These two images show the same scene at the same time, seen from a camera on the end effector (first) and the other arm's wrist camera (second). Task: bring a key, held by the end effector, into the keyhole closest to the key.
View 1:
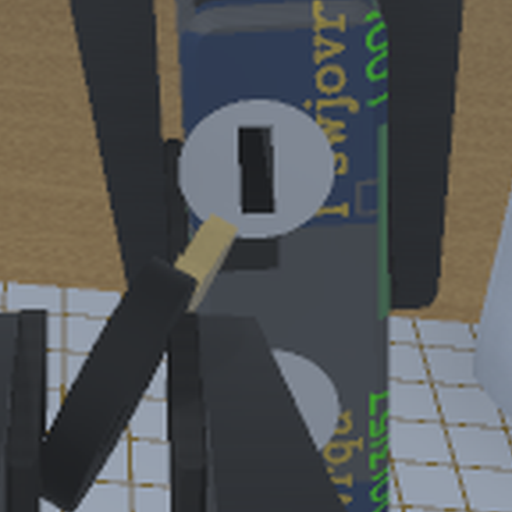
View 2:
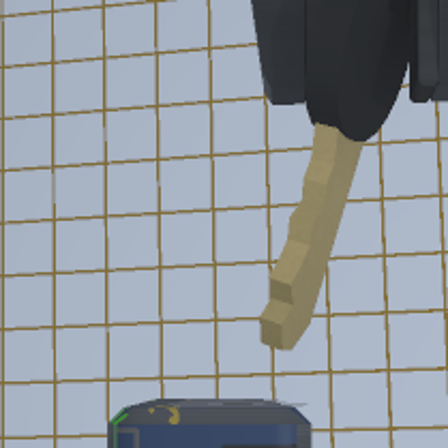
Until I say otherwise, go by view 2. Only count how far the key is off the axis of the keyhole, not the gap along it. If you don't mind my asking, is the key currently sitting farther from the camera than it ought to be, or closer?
farther
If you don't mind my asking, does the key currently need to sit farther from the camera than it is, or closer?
closer
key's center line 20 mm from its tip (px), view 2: (328, 169)
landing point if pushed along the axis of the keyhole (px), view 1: (212, 210)
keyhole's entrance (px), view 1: (256, 170)
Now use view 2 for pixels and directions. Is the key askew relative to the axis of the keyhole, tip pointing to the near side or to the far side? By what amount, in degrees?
far side, 11.3 deg
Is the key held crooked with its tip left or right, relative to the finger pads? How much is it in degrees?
left, 16.4 deg
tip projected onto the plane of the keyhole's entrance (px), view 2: (276, 404)
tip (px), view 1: (215, 244)
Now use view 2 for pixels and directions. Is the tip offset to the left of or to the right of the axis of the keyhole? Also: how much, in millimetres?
right, 4.2 mm
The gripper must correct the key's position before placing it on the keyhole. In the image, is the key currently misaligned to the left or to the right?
To the right
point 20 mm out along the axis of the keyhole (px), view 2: (237, 217)
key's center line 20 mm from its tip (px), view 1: (159, 320)
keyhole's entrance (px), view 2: (237, 405)
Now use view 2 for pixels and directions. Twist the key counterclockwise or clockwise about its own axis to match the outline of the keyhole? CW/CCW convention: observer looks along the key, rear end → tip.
counterclockwise
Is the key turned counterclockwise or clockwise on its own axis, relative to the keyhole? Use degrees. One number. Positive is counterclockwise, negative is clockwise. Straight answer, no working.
-26.7
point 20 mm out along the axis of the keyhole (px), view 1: (273, 280)
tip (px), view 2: (276, 346)
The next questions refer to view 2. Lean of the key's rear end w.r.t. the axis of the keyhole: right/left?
right
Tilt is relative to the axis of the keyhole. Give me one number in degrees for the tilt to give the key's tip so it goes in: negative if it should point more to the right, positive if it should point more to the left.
-16.0°
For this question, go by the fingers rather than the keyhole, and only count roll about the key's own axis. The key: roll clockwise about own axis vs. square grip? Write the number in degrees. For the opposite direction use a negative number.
+23.8
